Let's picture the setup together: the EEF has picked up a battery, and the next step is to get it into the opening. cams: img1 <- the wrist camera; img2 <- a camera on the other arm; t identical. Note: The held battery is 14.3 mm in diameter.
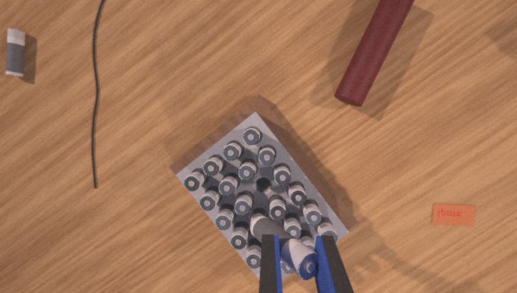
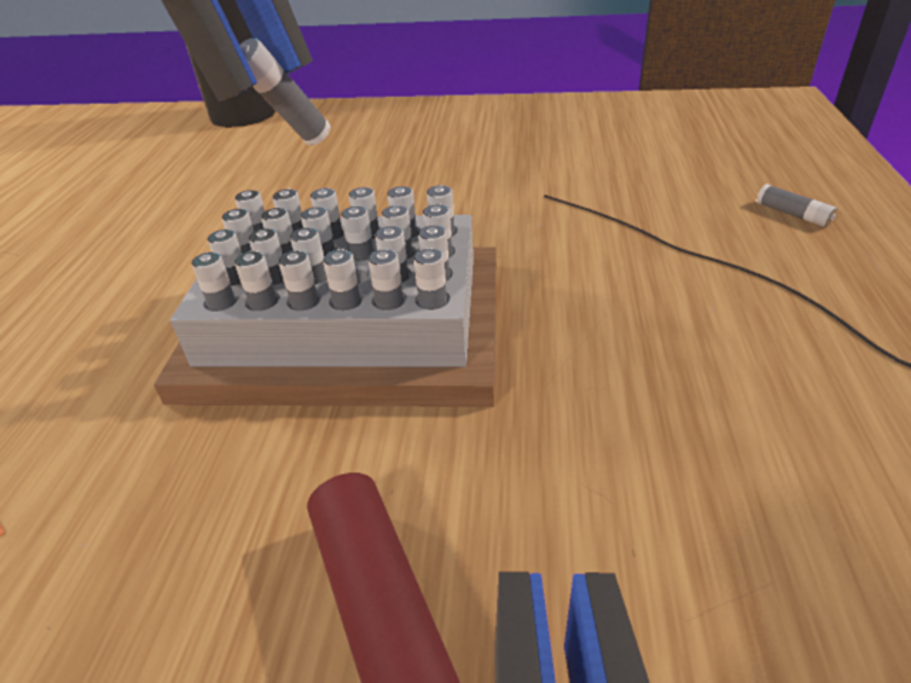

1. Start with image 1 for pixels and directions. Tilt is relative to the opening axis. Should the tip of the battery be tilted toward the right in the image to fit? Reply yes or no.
yes
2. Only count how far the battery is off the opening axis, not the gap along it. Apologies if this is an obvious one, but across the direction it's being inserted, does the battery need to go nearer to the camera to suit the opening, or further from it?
nearer
